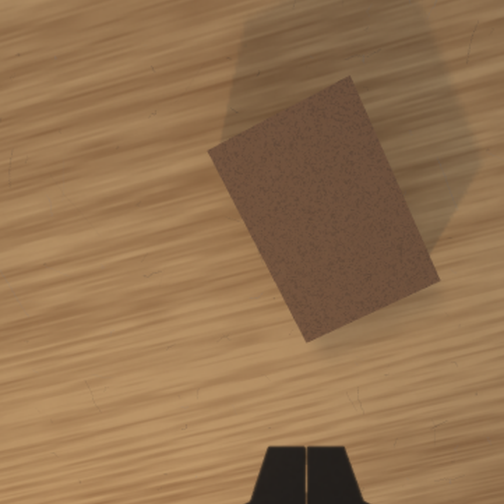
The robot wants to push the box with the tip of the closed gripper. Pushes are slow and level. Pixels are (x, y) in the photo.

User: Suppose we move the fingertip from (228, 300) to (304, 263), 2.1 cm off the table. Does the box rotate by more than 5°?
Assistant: Yes.

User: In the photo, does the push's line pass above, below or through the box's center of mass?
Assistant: Below it

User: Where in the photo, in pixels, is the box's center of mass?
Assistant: (325, 212)

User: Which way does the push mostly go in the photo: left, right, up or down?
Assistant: right
